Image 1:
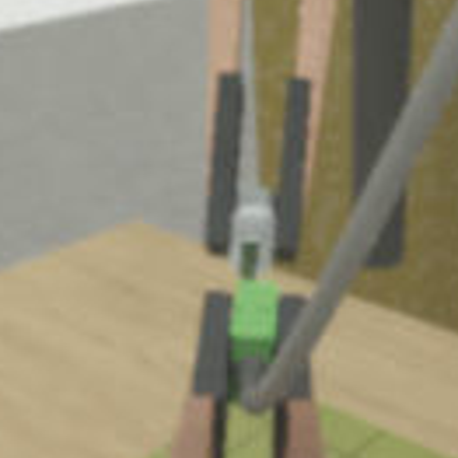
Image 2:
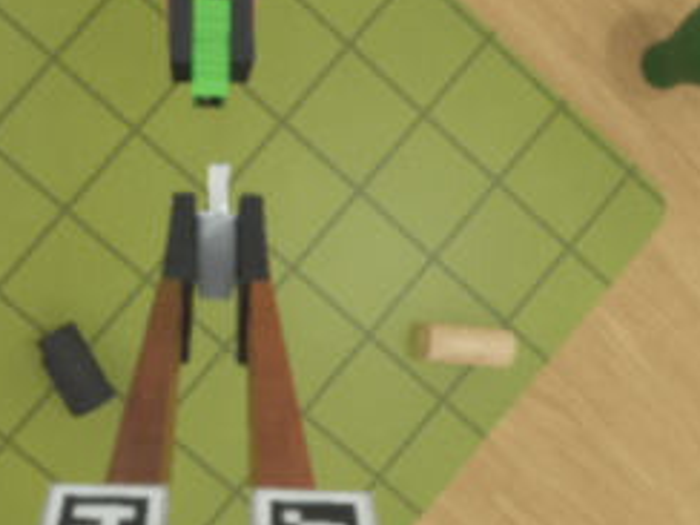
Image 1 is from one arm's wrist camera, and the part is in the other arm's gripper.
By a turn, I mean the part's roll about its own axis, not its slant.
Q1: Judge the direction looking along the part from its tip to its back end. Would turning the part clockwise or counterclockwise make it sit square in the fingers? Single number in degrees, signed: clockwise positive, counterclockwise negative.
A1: 0
